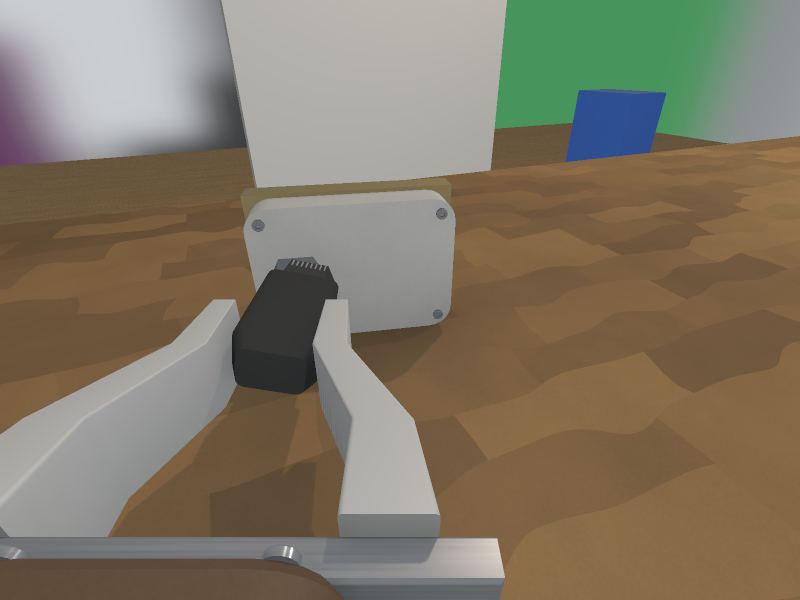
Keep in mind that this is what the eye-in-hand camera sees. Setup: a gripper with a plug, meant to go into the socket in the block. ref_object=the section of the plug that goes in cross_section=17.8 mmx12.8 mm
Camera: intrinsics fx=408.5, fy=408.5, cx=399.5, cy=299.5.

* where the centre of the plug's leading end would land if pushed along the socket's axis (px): (309, 264)
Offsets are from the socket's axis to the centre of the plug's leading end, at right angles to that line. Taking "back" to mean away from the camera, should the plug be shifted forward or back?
back
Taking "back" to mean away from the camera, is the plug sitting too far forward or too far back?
too far forward
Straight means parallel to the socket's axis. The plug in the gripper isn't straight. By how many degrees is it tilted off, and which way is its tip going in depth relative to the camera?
3°, tip toward the camera
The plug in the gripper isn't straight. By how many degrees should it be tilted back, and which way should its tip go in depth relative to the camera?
3°, tip away from the camera
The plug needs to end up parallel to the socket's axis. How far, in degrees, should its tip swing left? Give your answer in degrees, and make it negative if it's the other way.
9
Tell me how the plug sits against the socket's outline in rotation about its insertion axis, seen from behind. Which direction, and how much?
Clockwise, 13 degrees
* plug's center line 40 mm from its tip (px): (279, 350)
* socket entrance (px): (298, 273)
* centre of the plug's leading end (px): (308, 278)
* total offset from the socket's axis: 6 mm
